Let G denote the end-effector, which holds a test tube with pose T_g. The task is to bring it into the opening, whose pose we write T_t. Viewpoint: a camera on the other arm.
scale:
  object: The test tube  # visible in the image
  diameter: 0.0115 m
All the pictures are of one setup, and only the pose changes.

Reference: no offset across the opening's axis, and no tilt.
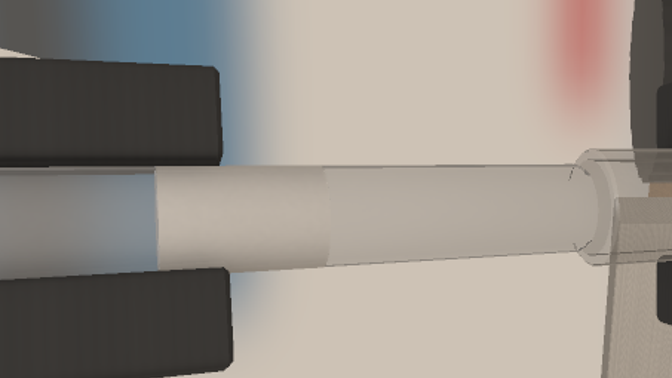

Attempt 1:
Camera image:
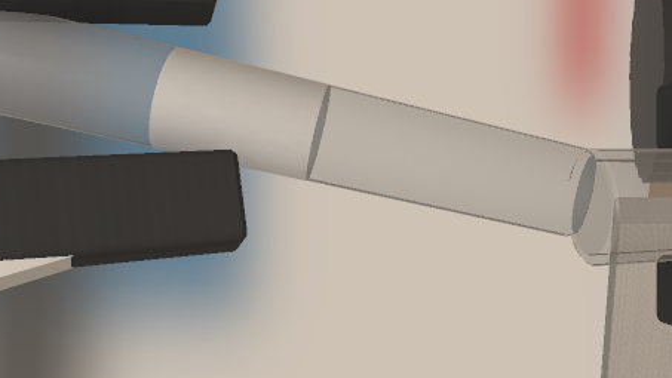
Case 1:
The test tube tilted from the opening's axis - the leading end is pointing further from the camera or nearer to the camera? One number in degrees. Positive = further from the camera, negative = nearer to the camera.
-13.3
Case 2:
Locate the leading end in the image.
[583, 194]
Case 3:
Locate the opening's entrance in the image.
[589, 207]

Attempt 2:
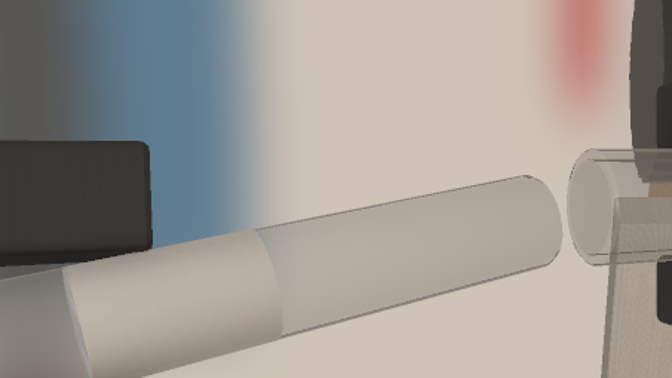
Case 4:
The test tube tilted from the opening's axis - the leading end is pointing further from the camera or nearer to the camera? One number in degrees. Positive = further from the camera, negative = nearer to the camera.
6.1
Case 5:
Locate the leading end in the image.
[540, 219]
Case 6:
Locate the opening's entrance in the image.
[589, 207]

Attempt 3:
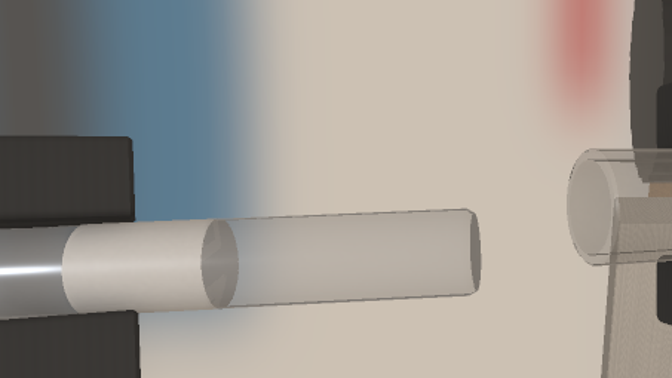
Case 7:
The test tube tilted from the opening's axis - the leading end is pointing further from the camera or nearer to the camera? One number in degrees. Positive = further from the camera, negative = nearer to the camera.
-26.1
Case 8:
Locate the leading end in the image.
[475, 251]
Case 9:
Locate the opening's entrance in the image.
[589, 207]

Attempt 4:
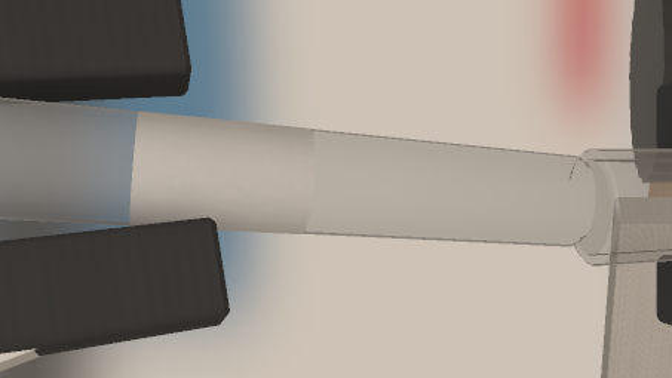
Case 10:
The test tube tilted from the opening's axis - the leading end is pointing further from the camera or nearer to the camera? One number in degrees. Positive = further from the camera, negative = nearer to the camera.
-1.6
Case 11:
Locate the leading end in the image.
[578, 201]
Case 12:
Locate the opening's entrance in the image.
[589, 207]
